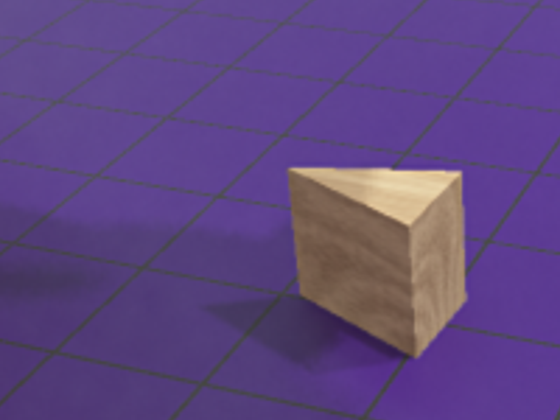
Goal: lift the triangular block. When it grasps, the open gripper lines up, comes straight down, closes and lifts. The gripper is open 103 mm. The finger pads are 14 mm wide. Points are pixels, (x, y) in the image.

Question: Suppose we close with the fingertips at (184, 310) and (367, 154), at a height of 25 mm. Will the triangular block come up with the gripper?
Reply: Yes
